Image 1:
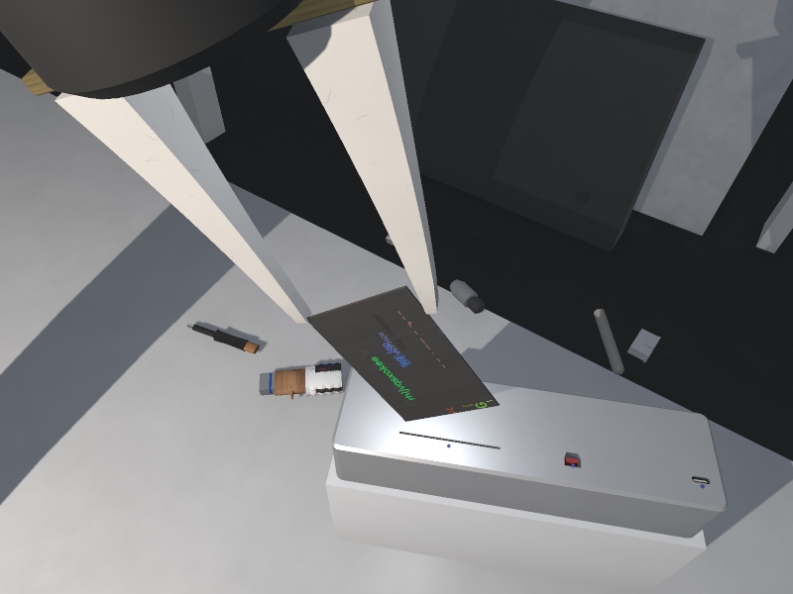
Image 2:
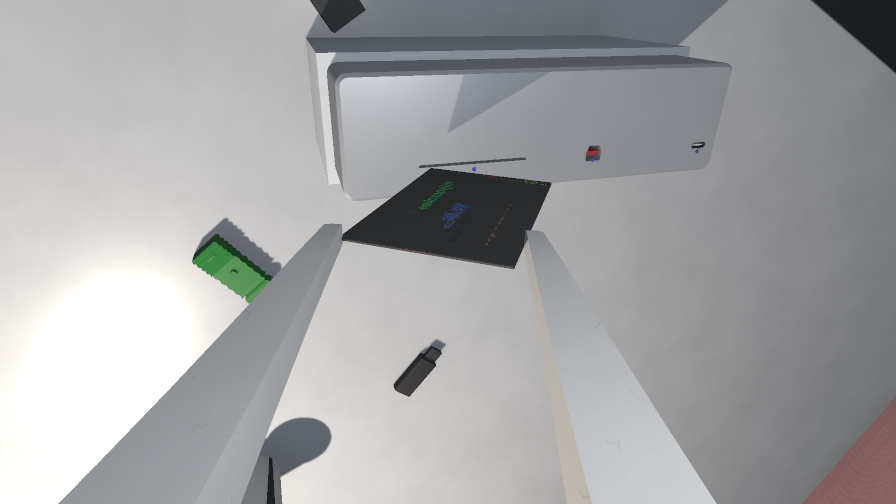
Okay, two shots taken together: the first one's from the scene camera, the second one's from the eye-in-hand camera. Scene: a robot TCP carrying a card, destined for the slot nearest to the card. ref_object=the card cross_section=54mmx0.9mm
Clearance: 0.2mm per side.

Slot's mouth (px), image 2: (474, 162)
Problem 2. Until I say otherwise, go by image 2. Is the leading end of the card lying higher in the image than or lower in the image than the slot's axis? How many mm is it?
Higher, 1.6 mm
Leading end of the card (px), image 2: (489, 175)
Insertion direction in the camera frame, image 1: [-0.02, 0.66, 0.75]
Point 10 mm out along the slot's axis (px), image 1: (451, 431)
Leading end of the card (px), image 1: (450, 413)
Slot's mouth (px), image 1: (449, 440)
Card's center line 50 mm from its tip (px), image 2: (457, 212)
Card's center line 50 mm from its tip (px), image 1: (398, 354)
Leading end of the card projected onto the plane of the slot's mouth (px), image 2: (470, 159)
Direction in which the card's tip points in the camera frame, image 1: [0.53, 0.65, 0.54]
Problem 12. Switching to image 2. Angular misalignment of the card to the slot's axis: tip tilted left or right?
Right
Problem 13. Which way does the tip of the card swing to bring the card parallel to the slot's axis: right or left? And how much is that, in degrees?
Left, 34°
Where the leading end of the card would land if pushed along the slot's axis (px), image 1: (446, 437)
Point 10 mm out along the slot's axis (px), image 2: (481, 168)
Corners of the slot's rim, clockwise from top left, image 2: (421, 165), (524, 157), (524, 159), (421, 168)
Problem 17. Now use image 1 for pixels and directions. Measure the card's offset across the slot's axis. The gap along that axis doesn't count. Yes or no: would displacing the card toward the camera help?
Yes
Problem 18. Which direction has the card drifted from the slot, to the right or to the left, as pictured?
It has drifted to the left.
